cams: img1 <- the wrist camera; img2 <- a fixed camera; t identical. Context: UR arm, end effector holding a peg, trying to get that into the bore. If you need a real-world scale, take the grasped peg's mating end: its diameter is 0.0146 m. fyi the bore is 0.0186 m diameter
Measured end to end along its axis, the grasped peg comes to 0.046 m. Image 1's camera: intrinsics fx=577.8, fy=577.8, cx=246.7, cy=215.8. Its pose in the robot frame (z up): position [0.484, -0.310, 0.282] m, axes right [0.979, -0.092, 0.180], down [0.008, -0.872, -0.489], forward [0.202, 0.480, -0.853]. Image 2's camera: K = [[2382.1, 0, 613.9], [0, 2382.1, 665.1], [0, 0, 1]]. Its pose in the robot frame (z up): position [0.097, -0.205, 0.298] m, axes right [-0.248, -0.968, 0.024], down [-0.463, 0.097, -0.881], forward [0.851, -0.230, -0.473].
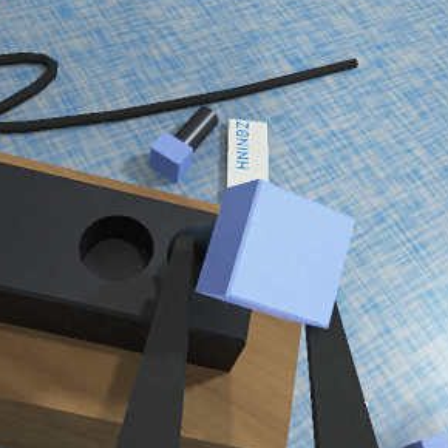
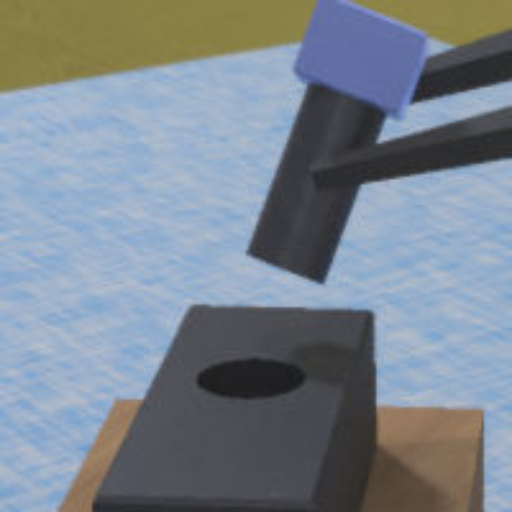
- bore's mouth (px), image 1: (116, 247)
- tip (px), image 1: (197, 256)
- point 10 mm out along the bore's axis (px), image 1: (116, 228)
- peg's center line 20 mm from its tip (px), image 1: (231, 255)
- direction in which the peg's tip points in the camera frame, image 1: [-0.43, 0.07, 0.90]
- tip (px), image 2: (284, 269)
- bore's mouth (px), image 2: (251, 378)
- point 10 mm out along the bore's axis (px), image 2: (248, 322)
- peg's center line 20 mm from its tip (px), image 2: (324, 161)
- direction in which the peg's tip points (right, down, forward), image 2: [-0.37, 0.92, 0.12]
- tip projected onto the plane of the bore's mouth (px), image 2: (287, 337)
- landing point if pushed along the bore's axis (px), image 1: (191, 277)
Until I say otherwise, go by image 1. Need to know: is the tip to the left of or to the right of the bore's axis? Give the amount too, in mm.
right, 19.4 mm
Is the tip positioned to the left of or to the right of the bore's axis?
right
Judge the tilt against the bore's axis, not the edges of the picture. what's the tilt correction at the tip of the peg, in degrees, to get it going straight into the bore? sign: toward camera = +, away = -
+24°
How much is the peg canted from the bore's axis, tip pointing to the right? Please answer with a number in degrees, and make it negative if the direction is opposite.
-16
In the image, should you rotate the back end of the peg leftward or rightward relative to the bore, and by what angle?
Leftward, 16°
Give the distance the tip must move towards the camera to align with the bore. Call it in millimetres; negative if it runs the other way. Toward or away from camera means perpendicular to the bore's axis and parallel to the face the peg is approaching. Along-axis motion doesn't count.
-6.7
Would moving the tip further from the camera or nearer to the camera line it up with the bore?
further
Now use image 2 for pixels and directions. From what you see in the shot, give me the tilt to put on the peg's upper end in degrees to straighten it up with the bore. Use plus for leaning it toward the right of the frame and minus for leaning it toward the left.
-23°
